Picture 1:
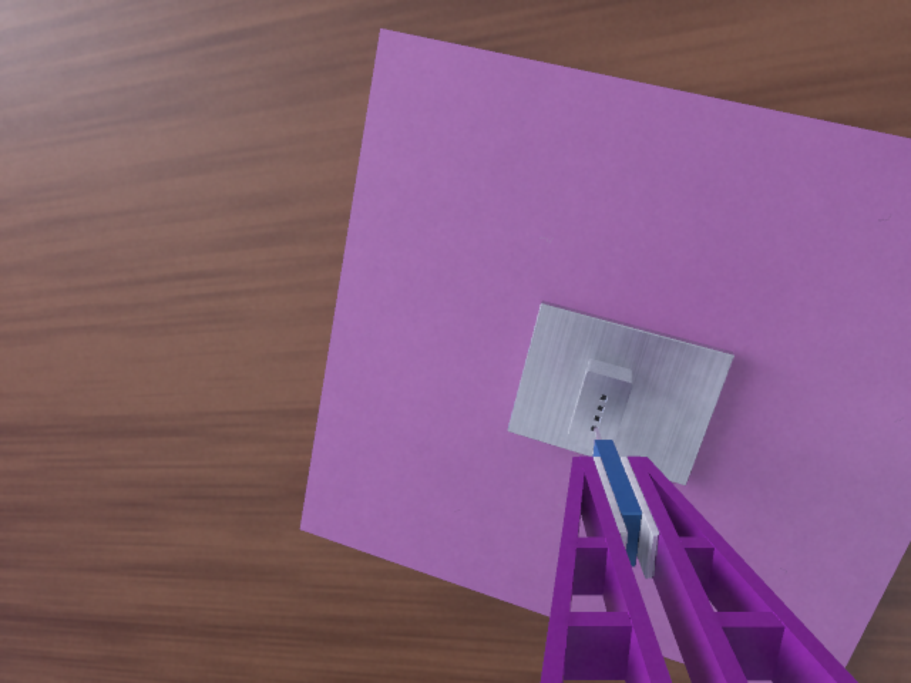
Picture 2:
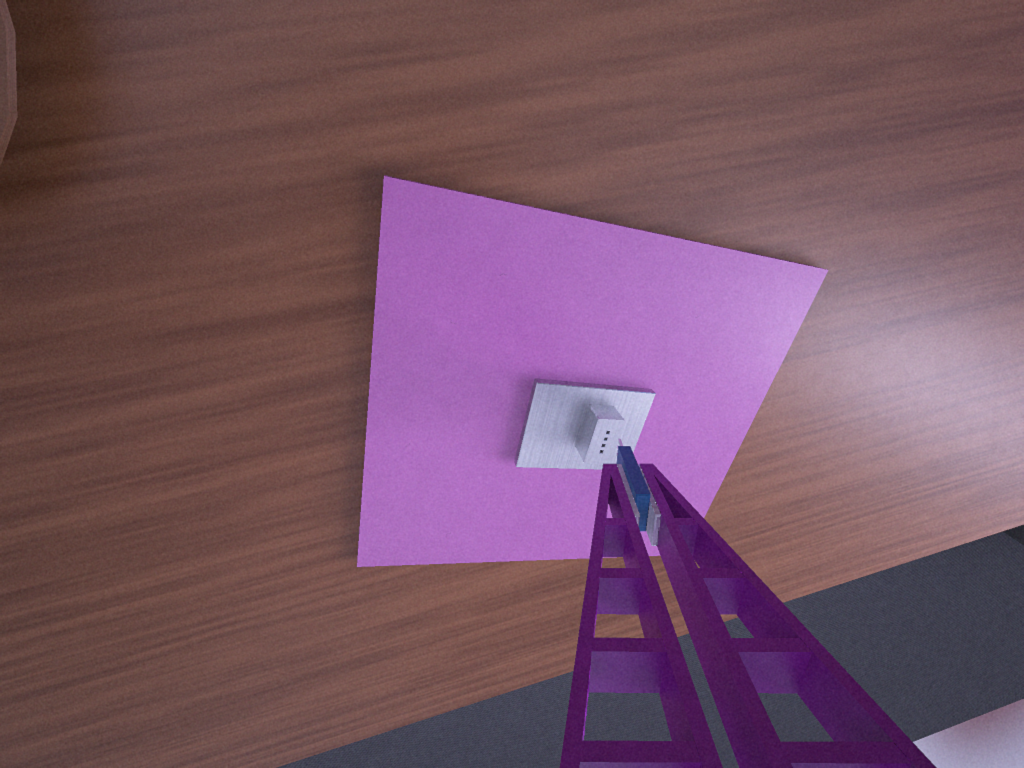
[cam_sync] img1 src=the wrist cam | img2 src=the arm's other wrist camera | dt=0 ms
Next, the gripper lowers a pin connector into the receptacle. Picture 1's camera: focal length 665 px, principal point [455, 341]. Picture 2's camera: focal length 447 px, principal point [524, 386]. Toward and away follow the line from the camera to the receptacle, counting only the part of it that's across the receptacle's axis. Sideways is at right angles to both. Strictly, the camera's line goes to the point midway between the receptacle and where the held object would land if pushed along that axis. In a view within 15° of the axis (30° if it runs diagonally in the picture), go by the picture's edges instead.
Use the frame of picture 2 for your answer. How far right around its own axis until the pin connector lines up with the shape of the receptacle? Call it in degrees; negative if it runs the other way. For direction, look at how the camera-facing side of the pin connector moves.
12
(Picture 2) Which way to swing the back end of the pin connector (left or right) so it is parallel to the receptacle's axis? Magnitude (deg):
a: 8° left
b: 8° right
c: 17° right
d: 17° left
b
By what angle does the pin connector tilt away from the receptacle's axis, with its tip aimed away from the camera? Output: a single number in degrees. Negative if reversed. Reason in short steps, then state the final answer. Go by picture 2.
Tip at [618, 450]
30 mm back along its center line: [641, 513]
If it were straight, that would be at [667, 521]
The difference has a component of 17.1 px toward the camera
At about 2.63 px/mm, that's 17.1 / 2.63 = 6.5 mm
Its back end leans asin(6.5 / 30) = 13° that way, so its tip points away from the camera
Answer: 13
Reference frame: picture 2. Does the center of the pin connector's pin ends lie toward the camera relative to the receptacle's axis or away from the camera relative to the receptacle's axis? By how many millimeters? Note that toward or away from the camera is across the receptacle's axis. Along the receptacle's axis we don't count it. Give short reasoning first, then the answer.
Picture 2: tip at [618, 450], receptacle at [604, 442]
Picture 1: tip at [594, 445], receptacle at [598, 413]
Let g be the gap along the axis, d the offset away from picture 2's camera, and s the offset to the right in picture 2
s ≈ 2.1 mm
In picture 2 it looks 4.2 mm out along the axis: 0.68 g + 0.74 d - 0.01 s = 4.2
In picture 1 it looks 6.6 mm out along the axis: 0.37 g - 0.77 d + 0.52 s = 6.6
Solving: g = 9.2 mm, d = -2.7 mm
Answer: 2.7 mm toward
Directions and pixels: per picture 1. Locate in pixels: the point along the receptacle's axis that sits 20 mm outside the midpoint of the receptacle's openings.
[594, 452]
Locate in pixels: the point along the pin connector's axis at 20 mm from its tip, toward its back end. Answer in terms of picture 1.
[615, 503]
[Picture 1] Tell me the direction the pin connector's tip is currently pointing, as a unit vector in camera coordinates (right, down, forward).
[0.01, -0.38, 0.92]
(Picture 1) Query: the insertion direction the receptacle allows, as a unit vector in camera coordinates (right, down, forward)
[0.24, -0.27, 0.93]
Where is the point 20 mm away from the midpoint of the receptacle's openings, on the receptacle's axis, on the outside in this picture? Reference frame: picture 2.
[631, 482]
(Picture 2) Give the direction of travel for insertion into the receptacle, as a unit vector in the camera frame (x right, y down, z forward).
[-0.23, -0.47, 0.85]
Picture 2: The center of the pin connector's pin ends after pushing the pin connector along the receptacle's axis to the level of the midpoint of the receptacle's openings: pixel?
[606, 433]
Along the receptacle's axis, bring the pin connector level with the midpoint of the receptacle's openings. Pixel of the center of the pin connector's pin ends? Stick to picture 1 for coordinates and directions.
[596, 428]
